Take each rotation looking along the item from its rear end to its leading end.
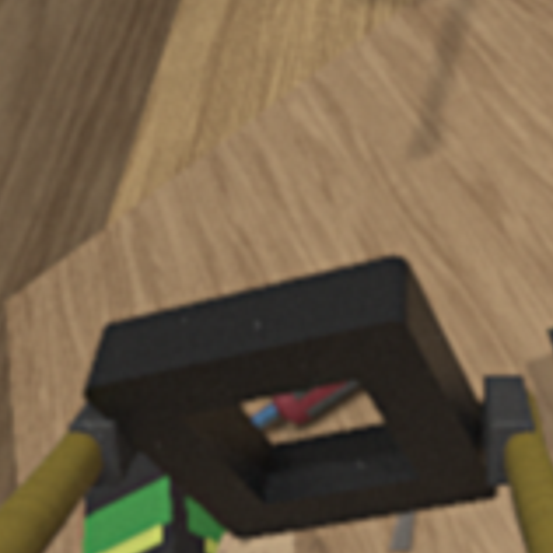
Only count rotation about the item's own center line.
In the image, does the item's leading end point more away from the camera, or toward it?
away

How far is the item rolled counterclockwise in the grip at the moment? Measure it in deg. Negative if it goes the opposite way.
18.8

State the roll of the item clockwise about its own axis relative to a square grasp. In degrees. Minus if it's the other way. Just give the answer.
-18.8
